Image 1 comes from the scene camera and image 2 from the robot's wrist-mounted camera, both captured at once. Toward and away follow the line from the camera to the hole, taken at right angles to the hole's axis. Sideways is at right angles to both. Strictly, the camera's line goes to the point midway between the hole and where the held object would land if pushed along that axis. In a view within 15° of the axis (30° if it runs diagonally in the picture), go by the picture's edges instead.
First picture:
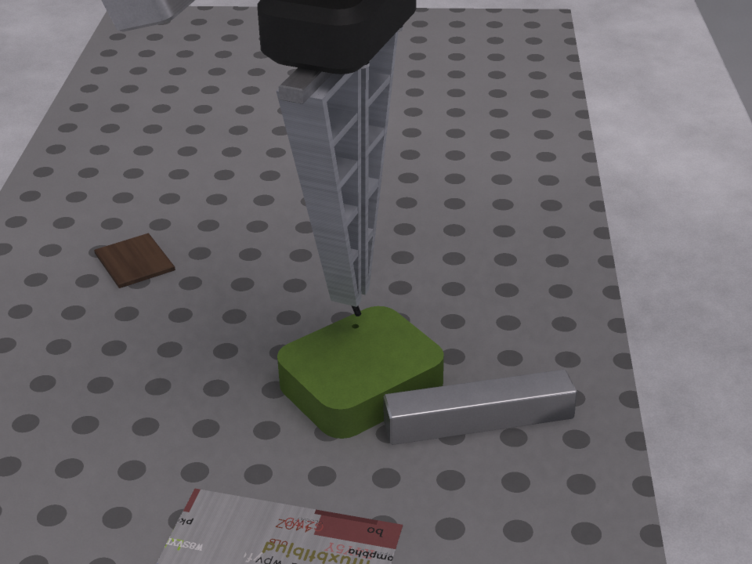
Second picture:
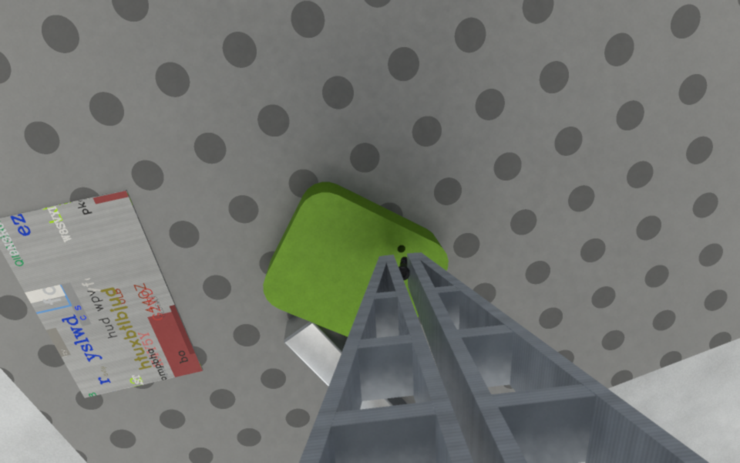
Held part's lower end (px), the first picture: (358,314)
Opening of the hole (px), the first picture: (355,326)
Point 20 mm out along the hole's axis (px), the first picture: (354,290)
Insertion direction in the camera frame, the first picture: [0.02, 0.81, 0.59]
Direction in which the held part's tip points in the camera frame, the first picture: [0.27, 0.71, 0.65]
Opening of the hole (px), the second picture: (401,248)
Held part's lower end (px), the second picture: (404,260)
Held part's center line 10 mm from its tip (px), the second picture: (403,267)
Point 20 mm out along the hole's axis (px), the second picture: (410,271)
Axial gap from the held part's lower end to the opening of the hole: 7 mm
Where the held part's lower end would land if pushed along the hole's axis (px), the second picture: (401,252)
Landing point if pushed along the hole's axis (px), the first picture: (358,327)

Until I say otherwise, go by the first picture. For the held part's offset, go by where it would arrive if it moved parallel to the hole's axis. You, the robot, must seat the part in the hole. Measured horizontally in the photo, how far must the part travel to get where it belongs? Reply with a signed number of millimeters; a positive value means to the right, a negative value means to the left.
-1 mm

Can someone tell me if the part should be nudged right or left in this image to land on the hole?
It should be nudged left.

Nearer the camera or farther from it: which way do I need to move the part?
Farther from it.

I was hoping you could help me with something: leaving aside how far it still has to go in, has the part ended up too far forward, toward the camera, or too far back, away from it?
forward

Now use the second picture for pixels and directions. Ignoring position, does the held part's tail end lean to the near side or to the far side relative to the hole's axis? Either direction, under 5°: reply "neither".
Near side

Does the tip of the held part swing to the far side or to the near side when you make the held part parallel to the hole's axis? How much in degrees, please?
14.3° to the near side
